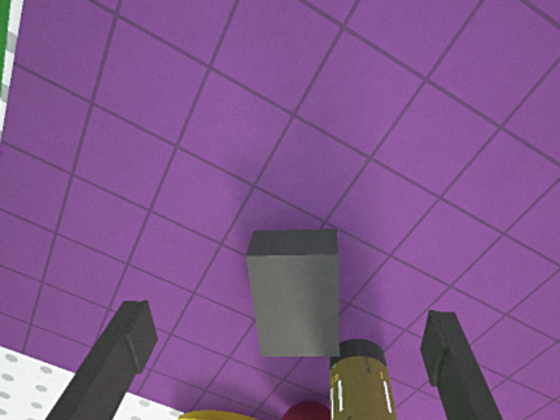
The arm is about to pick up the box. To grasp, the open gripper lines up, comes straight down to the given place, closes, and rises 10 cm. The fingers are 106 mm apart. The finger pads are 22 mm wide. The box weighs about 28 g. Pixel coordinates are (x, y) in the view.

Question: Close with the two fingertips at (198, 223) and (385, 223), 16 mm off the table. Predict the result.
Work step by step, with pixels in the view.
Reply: Way in: clear.
Between the pads: nothing. They close 3 mm to the side of it.
Answer: The fingers miss it, and close on air.
